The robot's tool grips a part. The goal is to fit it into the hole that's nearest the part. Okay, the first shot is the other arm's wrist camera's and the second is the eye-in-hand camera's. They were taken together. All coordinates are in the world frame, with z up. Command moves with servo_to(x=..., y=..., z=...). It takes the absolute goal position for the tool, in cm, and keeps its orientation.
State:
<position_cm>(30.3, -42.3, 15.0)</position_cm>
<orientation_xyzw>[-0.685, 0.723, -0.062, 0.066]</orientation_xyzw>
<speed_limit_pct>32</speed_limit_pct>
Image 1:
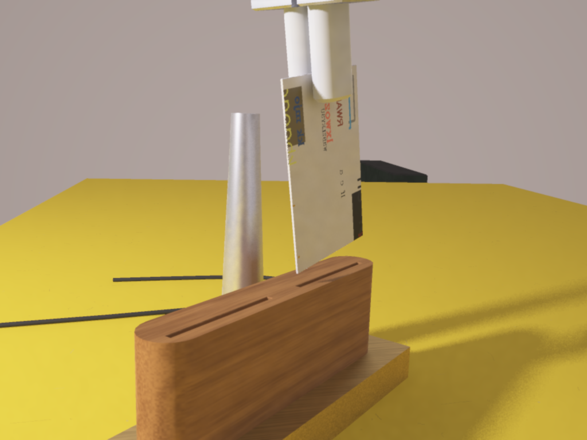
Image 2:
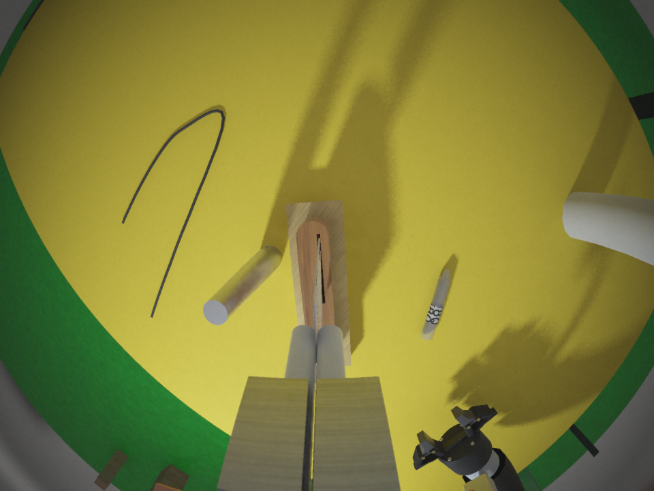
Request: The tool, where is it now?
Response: (30.3, -42.3, 15.0)
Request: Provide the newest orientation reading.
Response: [-0.685, 0.723, -0.062, 0.066]
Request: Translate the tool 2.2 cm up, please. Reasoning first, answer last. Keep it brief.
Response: Now at (30.3, -42.3, 15.0)
Move by (0.0, 0.0, 2.2)
x: 30.3 + 0.0 = 30.3
y: -42.3 + 0.0 = -42.3
z: 15.0 + 2.2 = 17.2
Answer: servo_to(x=30.3, y=-42.3, z=17.2)
